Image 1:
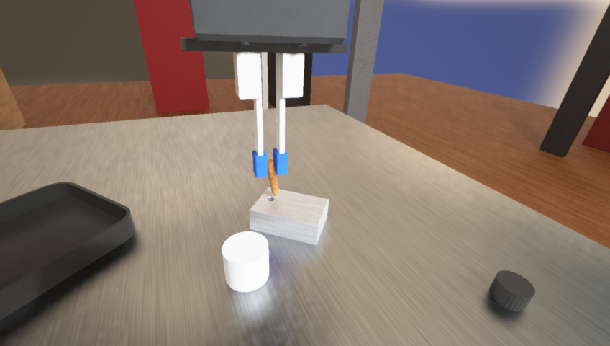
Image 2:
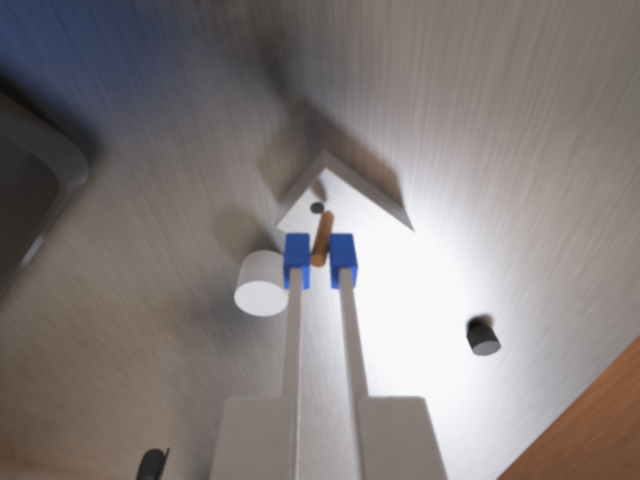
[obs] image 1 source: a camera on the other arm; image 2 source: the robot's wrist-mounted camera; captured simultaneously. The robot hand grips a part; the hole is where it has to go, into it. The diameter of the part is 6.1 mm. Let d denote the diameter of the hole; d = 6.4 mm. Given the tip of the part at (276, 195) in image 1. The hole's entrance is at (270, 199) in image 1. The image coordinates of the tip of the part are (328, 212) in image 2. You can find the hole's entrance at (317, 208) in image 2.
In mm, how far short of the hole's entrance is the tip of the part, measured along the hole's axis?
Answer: 3.0 mm
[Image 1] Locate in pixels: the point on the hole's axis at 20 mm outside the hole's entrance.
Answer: (269, 177)
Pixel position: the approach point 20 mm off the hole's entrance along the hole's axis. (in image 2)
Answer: (318, 237)
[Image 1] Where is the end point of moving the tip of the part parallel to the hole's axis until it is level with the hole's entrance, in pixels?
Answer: (276, 198)
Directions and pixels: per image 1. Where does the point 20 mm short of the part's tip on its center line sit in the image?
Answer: (271, 174)
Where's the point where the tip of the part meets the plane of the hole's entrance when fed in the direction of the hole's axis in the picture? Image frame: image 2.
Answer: (328, 208)
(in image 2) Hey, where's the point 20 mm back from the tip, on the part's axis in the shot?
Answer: (322, 241)
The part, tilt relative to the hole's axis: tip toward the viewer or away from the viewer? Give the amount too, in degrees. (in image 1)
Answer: 1.5° away
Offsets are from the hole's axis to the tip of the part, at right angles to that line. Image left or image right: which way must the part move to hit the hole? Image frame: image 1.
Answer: Image left
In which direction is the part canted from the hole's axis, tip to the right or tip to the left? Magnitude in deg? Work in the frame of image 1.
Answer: 9.5° right
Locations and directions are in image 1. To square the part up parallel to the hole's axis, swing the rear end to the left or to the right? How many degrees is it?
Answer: 9.5° right
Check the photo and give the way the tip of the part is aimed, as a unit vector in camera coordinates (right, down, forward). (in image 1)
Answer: [0.12, 0.85, 0.51]
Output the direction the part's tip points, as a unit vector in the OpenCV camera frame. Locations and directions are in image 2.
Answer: [0.15, -0.61, 0.78]
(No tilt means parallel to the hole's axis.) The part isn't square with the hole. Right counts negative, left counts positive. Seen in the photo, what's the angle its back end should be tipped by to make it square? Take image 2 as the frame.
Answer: -9.5°
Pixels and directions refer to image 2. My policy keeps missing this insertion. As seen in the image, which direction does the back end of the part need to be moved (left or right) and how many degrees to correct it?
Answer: Right, 9.5 degrees
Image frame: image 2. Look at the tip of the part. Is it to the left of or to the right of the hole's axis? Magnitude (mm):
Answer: 4.9 mm right
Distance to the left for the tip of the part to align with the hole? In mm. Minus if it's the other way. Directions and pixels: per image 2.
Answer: +4.9
